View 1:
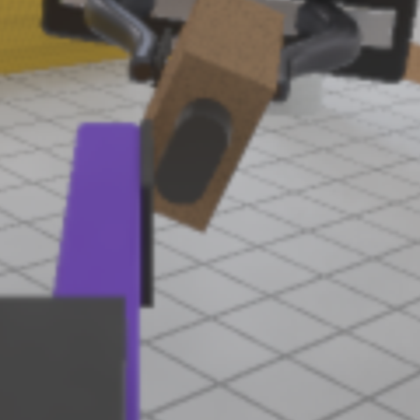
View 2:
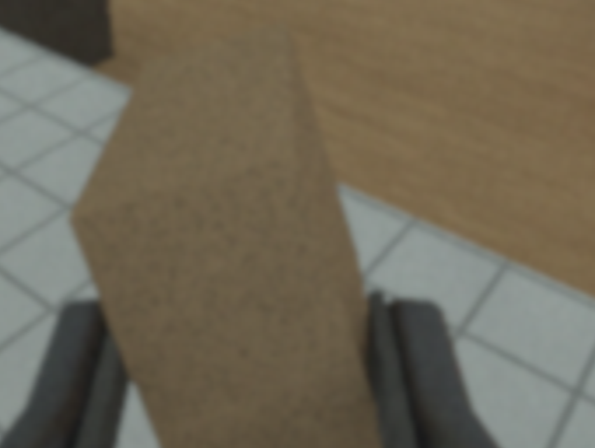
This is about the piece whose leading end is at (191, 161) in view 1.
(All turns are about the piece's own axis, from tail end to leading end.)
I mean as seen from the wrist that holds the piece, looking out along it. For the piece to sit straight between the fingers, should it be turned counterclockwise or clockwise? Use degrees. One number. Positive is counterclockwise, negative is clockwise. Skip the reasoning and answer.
-17
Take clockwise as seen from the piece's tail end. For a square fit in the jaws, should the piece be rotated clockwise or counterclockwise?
Clockwise
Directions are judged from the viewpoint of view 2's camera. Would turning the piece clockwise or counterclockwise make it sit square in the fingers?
Clockwise
